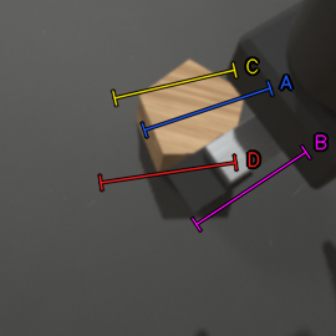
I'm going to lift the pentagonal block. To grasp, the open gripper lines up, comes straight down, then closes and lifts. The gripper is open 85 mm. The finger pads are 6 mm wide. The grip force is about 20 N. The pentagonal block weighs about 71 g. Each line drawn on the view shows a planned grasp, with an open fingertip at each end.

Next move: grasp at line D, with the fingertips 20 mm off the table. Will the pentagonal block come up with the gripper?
No
